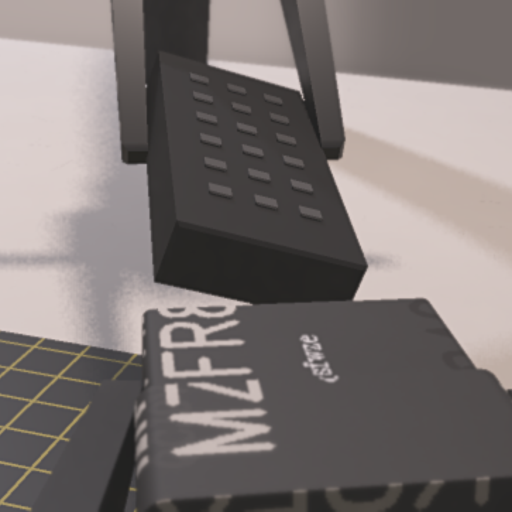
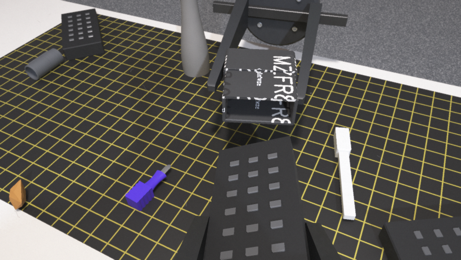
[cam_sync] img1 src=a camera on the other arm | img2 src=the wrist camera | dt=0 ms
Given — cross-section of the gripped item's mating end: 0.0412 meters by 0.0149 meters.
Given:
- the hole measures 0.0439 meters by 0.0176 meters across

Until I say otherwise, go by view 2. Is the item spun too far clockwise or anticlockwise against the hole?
anticlockwise
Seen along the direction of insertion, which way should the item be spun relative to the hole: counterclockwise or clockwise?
It should be spun clockwise.
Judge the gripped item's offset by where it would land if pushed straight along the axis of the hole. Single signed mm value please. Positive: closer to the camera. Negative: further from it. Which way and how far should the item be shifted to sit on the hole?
-0.7
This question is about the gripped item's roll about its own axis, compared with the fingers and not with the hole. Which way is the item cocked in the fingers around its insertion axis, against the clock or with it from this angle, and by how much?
Against the clock, 17°
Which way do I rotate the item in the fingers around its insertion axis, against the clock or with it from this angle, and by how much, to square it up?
With the clock, 17°
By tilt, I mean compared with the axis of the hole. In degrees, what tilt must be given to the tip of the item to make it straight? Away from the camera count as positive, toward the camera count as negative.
-12°
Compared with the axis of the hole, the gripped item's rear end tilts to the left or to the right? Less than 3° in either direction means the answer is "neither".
neither
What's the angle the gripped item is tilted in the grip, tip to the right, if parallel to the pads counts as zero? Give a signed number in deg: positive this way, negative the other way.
0
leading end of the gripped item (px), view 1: (263, 276)
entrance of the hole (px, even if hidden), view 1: (287, 364)
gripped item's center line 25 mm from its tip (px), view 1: (248, 213)
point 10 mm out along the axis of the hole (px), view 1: (279, 339)
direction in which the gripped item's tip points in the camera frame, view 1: [0.15, 0.43, -0.89]
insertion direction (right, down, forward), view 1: [0.15, 0.24, -0.96]
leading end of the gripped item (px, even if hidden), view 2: (257, 152)
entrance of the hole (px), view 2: (259, 111)
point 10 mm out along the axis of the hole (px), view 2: (258, 121)
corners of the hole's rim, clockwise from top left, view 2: (225, 99), (294, 102), (291, 122), (225, 119)
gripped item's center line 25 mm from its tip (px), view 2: (257, 180)
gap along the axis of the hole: 38.1 mm
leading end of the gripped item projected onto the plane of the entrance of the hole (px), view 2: (257, 110)
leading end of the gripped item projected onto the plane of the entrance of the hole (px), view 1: (293, 361)
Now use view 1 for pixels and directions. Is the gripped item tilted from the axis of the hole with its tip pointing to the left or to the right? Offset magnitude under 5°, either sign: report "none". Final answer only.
none
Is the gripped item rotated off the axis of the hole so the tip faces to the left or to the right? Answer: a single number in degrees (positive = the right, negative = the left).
-4
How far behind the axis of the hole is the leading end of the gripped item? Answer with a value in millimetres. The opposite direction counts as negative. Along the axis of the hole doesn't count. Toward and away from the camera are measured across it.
-0.4
